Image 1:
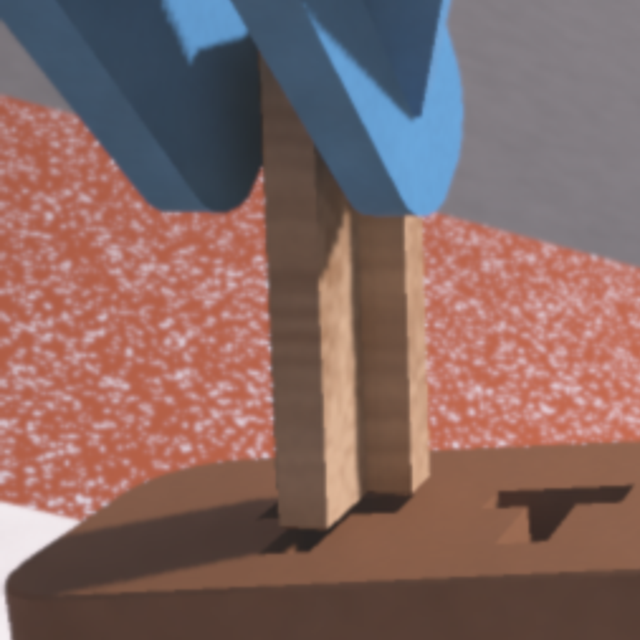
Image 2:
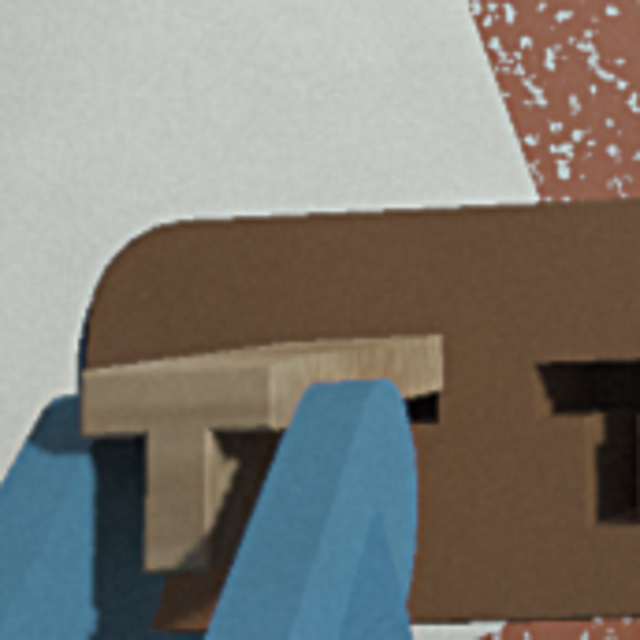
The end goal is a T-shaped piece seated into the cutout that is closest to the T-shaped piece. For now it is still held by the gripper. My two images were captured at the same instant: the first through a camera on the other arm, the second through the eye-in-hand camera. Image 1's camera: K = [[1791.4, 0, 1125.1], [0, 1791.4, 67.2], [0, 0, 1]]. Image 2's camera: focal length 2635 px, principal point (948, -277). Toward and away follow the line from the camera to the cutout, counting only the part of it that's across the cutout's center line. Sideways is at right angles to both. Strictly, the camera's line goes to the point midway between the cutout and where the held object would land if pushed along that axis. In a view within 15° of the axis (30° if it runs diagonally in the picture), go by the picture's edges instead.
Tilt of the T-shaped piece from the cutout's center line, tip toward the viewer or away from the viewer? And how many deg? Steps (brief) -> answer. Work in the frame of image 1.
Tip at (334, 502)
20 mm back along its center line: (324, 221)
If it were straight, that would be at (302, 221)
The difference has a component of 2.2 px toward the viewer
At about 2.7 px/mm, that's 2.2 / 2.7 = 0.8 mm
Its rear end leans asin(0.8 / 20) = 2° that way, so its tip points away from the viewer
=> Away, 2°
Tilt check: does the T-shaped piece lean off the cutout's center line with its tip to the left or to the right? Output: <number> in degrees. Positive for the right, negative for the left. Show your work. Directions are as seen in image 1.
Tip at (334, 502)
20 mm back along its center line: (324, 221)
If it were straight, that would be at (302, 221)
The difference has a component of 21.1 px to the right
At about 16.24 px/mm, that's 21.1 / 16.24 = 1.3 mm
Its rear end leans asin(1.3 / 20) = 4° that way, so its tip points to the left
=> -4
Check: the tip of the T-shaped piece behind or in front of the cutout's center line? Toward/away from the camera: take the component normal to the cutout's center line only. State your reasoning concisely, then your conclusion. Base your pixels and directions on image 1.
Image 1: tip at (334, 502), cutout at (316, 524)
Image 2: tip at (365, 419), cutout at (362, 451)
Let g be the gap along the axis, d the offset away from image 1's camera, and s the offset to the right in image 1
s ≈ 1.3 mm
In image 1 it looks 1.2 mm out along the axis: 0.94 g + 0.33 d = 1.2
In image 2 it looks -1.9 mm across the axis (down is positive): -0.96 d - 0.27 s = -1.9
Solving: g = 0.7 mm, d = 1.6 mm
=> Behind
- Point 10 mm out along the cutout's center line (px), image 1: (300, 383)
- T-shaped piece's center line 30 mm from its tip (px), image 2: (207, 460)
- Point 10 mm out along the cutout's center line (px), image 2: (303, 465)
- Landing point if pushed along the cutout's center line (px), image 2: (370, 418)
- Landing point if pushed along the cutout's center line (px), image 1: (335, 513)
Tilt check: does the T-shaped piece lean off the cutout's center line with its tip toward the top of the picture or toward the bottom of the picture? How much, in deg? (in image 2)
Up, 1°
